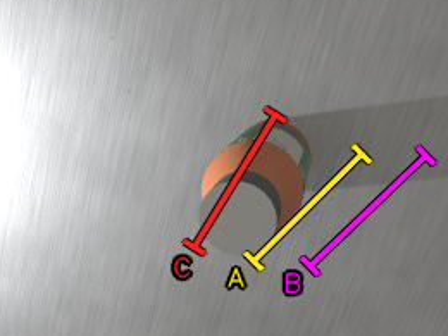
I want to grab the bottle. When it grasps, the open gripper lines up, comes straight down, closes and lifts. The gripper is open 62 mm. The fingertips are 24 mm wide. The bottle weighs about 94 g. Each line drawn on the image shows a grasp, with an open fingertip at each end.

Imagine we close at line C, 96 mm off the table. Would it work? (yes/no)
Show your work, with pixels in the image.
Open fingertips: (194, 247) and (275, 114)
Way in: clear.
The fingers overlap it by 16 mm from their tips.
Width at the pads: 28 mm
Once gripped, the pads press on it head-on.
Weight: about 94 g
Center of mass: (261, 178), 7 mm horizontally from the middle of where it's gripped
The pads can hold that.
Answer: yes
